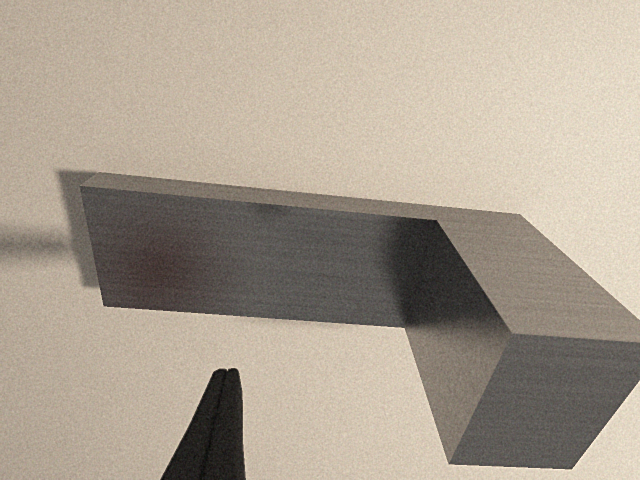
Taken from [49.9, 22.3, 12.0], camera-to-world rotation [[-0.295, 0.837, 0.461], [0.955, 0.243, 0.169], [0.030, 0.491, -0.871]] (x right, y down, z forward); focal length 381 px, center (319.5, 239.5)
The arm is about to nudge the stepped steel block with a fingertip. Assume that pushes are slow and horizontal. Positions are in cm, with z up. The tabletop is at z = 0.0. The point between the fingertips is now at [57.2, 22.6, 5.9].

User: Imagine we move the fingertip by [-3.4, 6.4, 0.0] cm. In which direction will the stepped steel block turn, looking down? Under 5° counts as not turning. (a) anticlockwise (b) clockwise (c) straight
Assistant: b

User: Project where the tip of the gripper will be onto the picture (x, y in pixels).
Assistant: [552, 327]

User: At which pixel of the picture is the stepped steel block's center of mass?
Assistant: [397, 293]

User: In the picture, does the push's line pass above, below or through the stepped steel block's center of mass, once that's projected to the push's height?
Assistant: Above it
